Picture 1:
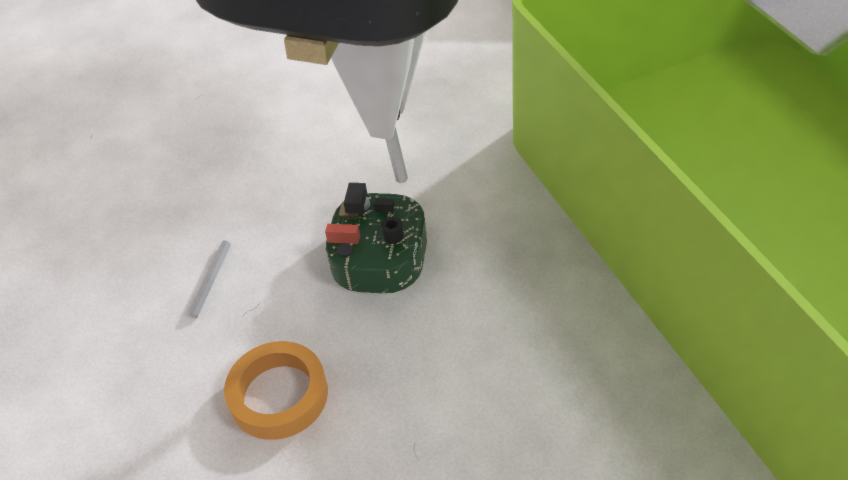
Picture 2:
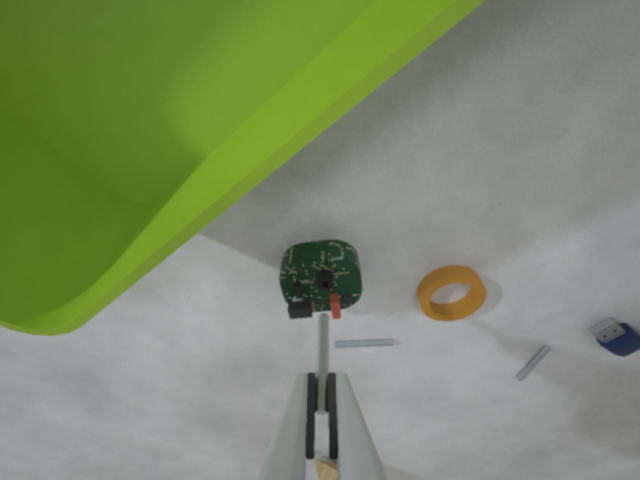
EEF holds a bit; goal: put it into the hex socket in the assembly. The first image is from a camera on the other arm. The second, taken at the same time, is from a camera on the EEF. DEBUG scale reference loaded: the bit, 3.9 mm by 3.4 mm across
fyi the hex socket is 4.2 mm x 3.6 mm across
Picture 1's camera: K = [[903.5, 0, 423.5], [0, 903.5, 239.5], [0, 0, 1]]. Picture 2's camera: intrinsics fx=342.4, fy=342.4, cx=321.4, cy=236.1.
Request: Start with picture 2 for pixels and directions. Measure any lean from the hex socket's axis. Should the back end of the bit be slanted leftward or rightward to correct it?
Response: It should be slanted rightward.
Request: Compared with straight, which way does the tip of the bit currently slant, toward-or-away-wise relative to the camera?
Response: Toward the camera
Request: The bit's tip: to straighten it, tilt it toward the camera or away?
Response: Away, by 6°.
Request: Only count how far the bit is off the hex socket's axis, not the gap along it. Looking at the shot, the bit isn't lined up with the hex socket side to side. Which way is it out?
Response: Left
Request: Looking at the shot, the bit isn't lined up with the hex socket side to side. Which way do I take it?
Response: Right
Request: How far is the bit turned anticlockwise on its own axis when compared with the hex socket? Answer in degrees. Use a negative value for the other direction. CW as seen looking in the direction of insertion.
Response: -8
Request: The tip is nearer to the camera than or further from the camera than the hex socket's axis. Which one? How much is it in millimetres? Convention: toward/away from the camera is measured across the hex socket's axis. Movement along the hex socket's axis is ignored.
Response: 5 mm nearer
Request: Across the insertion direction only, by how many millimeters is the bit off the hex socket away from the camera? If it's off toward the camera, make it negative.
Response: -5 mm
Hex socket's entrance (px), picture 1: (391, 224)
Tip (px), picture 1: (402, 179)
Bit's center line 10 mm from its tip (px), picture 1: (396, 155)
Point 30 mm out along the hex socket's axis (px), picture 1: (381, 157)
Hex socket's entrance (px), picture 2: (325, 284)
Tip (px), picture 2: (323, 315)
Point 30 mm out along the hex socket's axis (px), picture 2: (326, 347)
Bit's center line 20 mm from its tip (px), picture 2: (322, 370)
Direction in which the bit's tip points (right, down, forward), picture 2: [0.02, -0.67, 0.74]
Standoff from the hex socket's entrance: 21 mm
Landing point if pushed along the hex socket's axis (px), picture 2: (323, 275)
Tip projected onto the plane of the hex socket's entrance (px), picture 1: (408, 224)
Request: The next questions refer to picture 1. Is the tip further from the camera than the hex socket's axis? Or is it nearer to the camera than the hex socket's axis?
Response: Nearer
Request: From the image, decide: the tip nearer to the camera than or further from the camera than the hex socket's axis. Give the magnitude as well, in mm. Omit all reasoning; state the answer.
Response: 1 mm nearer
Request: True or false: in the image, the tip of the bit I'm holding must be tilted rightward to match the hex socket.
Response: False
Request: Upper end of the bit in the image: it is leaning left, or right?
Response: left
